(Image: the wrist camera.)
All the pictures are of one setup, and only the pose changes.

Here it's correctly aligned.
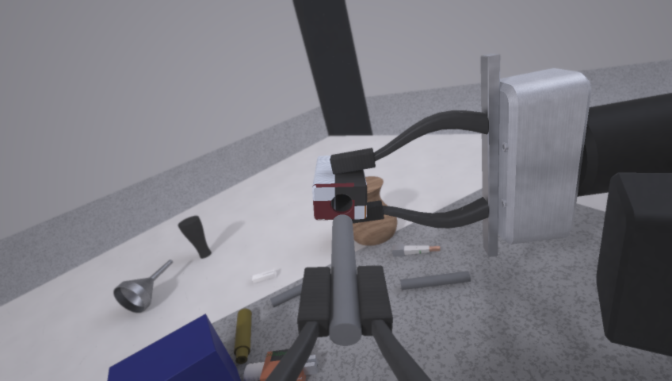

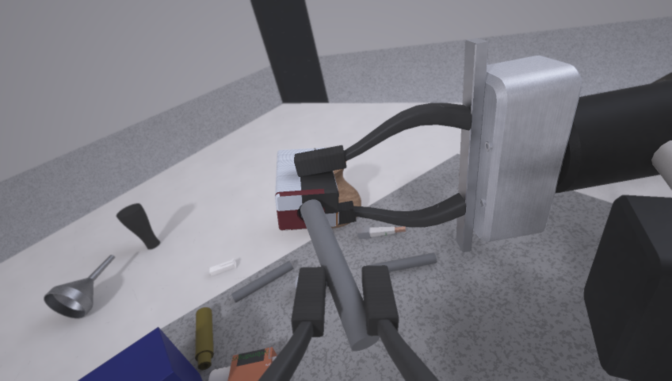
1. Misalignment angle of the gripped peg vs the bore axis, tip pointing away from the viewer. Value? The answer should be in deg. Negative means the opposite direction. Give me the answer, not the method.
-11
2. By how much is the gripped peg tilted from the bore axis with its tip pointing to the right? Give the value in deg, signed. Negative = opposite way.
-11
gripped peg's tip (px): (310, 207)
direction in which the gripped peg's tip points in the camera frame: [-0.34, -0.65, 0.68]

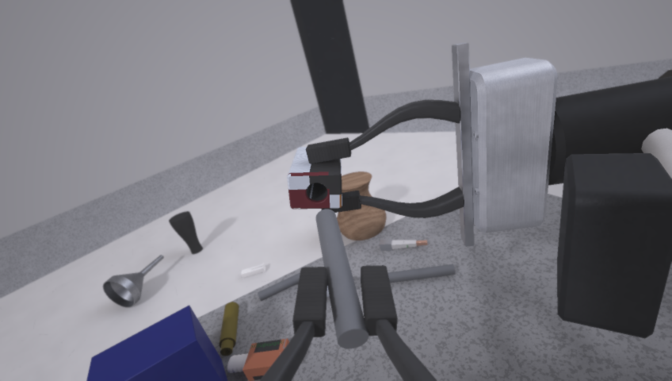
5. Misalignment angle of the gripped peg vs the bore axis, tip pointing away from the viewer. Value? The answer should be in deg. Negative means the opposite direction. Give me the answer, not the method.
-4
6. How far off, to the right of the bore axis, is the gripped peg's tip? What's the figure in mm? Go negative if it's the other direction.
6.2
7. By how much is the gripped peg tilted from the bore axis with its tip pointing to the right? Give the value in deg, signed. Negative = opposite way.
-10
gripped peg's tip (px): (325, 217)
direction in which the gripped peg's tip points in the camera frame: [-0.17, -0.52, 0.84]
